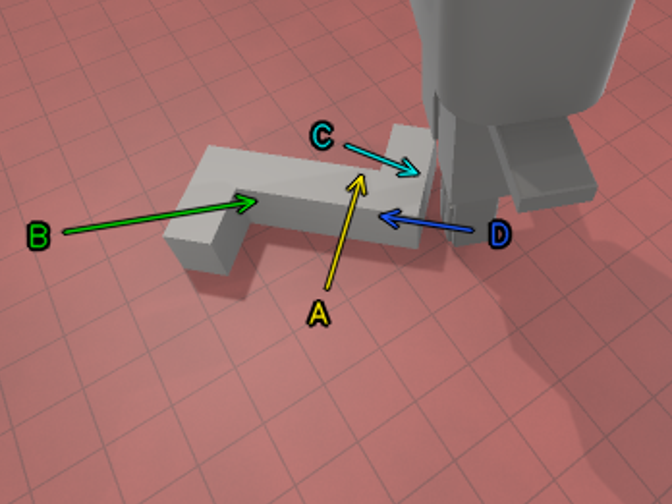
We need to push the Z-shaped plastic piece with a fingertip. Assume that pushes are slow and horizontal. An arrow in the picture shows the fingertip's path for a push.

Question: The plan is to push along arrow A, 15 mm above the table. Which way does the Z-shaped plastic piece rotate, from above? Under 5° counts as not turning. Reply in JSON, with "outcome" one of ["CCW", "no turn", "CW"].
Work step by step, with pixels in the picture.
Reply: The push goes from (327, 288) to (361, 176).
In the picture, it goes mostly up.
The center of mass is at (313, 197). Projected to the push's height, it's at (312, 191).
The push's line passes right of the center of mass.
Pushing up, right of the center of mass, turns it counterclockwise.
Answer: {"outcome": "CCW"}
